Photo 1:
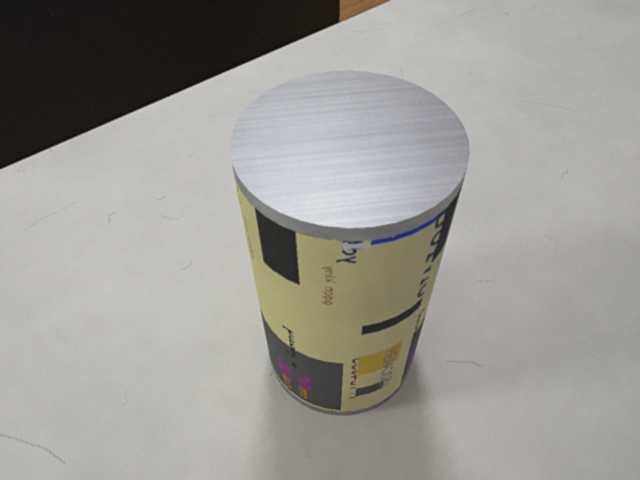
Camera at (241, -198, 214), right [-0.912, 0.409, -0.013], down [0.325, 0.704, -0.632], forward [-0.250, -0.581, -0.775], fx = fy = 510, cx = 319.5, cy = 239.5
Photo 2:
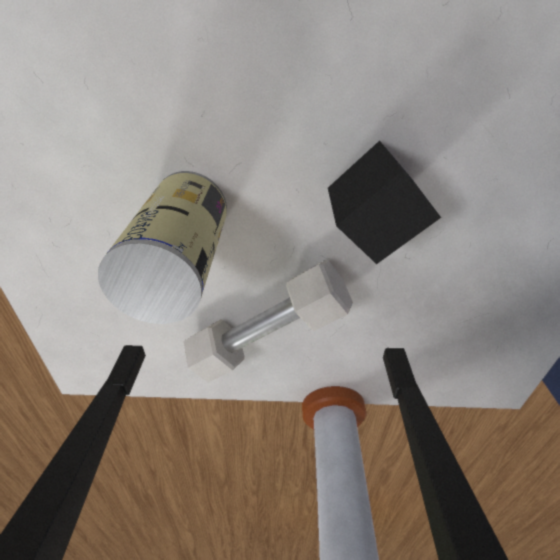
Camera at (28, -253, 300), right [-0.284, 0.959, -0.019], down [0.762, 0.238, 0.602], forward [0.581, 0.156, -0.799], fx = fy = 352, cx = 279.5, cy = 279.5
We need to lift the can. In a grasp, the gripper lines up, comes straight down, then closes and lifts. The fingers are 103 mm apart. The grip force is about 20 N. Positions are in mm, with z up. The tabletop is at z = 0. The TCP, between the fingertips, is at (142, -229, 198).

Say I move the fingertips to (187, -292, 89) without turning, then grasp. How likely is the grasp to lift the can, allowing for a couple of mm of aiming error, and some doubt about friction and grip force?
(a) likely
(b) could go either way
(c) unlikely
a

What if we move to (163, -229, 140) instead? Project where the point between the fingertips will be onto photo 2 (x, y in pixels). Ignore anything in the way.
(259, 300)

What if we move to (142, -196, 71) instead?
(316, 228)

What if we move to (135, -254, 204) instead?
(205, 337)

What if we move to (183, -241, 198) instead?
(218, 400)

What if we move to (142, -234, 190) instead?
(252, 335)

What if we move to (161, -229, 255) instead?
(238, 519)

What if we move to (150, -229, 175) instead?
(261, 325)

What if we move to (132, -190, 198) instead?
(355, 355)
